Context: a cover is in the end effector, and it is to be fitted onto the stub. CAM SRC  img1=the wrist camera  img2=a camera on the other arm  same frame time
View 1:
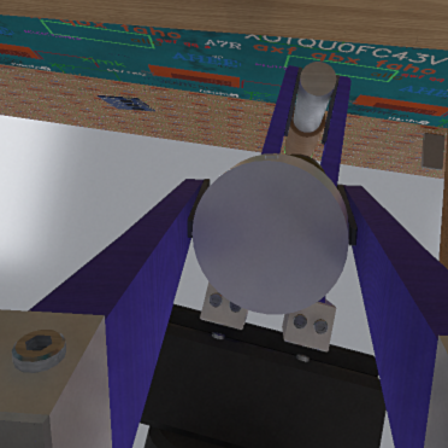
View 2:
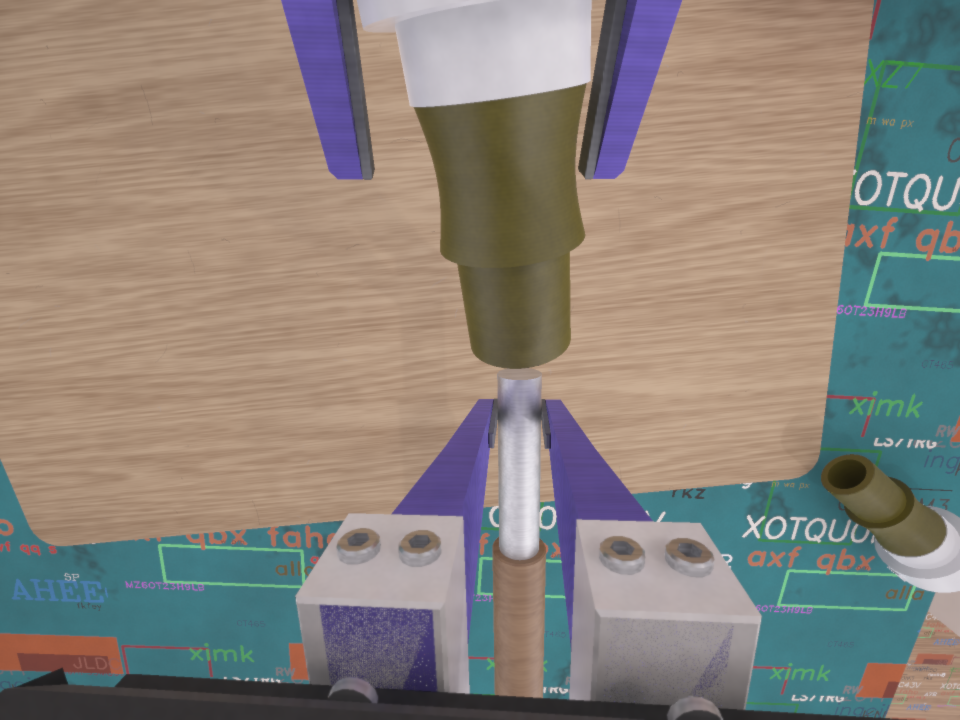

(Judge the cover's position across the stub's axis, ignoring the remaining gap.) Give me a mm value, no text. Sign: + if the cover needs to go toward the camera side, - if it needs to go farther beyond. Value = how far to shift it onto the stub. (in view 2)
-49
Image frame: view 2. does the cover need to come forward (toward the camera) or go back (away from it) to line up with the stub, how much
back, 49 mm
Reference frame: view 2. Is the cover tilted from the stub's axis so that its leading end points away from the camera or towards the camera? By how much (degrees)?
away, 20°
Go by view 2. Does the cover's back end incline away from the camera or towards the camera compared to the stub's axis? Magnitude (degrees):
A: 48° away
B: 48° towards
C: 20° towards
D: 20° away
C
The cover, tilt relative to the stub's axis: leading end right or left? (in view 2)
right
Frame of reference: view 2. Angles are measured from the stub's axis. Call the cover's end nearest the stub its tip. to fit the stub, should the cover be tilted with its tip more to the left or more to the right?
left
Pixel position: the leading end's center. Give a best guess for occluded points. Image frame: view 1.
[297, 183]
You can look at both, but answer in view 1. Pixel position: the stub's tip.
[318, 78]
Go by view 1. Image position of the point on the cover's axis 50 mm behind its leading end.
[279, 217]
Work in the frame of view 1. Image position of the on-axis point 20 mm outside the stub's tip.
[322, 62]
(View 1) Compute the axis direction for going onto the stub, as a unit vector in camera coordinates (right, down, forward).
[0.06, 0.20, 0.98]
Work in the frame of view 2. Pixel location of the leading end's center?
[520, 340]
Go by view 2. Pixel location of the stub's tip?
[519, 373]
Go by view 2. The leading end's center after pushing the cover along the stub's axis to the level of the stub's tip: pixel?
[519, 431]
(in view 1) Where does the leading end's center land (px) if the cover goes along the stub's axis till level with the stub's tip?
[294, 190]
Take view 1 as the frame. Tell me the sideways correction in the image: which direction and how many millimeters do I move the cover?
Right, 11 mm
